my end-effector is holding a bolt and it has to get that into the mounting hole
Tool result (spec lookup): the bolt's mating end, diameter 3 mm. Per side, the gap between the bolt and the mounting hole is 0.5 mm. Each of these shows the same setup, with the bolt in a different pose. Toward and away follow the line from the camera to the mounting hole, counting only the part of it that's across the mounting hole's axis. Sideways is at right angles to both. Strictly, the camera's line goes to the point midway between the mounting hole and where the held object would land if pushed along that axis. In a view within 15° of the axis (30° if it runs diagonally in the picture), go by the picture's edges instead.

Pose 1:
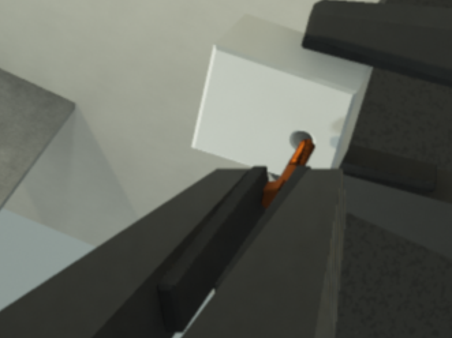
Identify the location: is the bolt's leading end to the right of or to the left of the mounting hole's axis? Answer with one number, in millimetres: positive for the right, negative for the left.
1.3

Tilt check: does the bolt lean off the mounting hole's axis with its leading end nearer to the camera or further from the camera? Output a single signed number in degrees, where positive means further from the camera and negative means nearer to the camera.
0

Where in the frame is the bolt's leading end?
(307, 145)

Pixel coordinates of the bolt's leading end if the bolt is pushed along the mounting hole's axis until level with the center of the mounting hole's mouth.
(311, 139)

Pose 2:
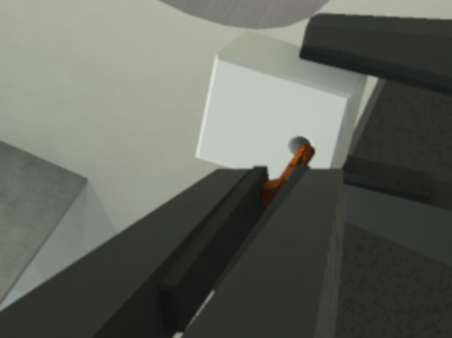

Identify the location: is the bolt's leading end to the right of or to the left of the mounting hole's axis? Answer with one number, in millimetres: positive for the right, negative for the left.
1.5

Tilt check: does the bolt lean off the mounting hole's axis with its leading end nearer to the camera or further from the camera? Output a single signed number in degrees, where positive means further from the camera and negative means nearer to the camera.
0

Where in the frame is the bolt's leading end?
(307, 150)

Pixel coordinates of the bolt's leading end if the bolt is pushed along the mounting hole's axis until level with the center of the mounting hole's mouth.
(320, 132)

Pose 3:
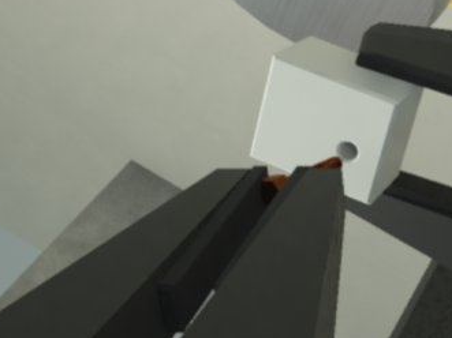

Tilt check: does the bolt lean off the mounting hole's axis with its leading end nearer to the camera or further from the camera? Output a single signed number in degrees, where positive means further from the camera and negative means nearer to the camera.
-5

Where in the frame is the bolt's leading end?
(336, 163)

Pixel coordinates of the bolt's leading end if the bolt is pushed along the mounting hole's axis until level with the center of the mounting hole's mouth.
(354, 147)

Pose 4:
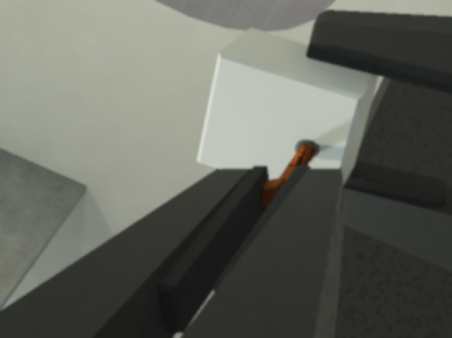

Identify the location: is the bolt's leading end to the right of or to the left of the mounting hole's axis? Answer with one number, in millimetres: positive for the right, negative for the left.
0.0

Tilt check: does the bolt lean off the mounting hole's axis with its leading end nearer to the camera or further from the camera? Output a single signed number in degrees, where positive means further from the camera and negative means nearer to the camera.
0

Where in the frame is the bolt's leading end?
(307, 150)

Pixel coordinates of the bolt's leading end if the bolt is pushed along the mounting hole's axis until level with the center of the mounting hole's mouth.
(308, 150)

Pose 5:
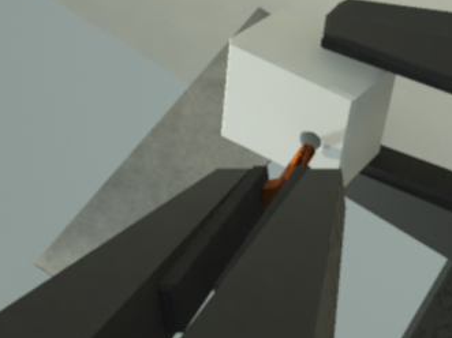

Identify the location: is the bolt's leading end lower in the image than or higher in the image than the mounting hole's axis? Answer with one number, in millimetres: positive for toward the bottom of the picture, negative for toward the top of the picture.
0.9

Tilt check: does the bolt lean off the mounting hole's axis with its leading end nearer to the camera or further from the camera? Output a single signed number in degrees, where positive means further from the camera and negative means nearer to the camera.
18

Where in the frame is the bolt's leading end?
(307, 150)

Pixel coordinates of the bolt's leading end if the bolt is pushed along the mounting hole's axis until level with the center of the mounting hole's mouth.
(311, 147)

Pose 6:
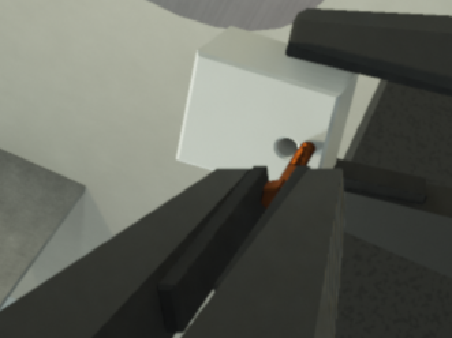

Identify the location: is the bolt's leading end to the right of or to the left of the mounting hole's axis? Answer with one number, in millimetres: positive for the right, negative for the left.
3.1

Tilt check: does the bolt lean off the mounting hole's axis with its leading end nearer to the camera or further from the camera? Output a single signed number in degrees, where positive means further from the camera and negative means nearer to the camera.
-3

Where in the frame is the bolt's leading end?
(308, 147)

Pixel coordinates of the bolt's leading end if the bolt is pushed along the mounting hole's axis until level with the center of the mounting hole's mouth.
(308, 147)
